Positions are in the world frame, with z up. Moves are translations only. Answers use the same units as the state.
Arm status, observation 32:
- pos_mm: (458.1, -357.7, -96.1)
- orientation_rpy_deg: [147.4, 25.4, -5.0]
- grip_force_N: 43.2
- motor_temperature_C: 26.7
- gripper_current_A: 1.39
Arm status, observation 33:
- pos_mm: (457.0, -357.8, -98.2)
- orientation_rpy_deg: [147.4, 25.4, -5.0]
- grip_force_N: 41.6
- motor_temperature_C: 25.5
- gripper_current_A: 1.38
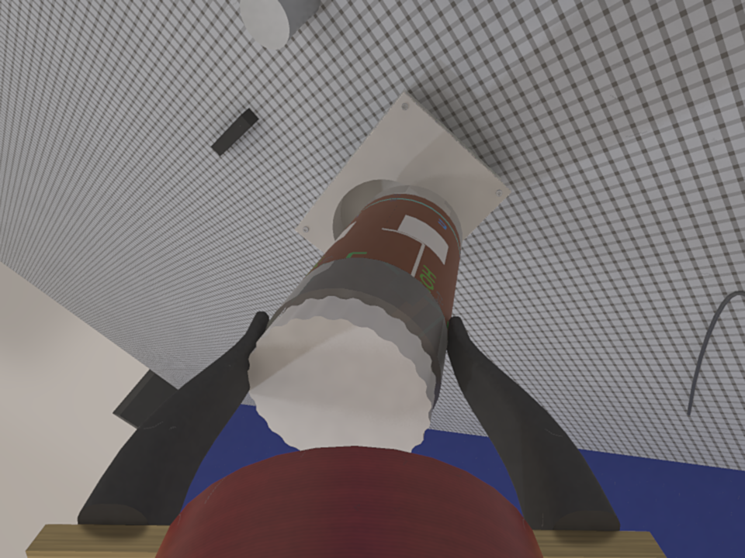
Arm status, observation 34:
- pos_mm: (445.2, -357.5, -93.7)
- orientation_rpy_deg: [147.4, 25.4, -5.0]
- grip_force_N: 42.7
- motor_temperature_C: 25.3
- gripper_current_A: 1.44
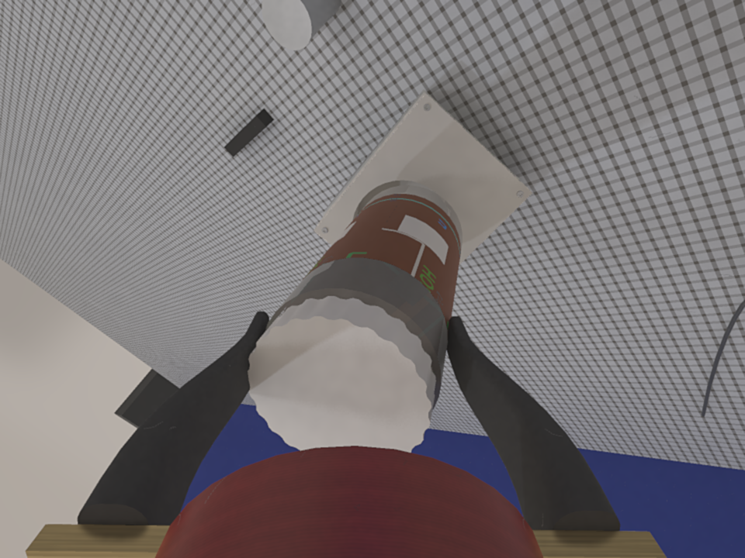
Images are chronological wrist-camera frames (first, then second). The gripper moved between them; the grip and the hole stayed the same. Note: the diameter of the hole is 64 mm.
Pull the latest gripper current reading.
1.44 A
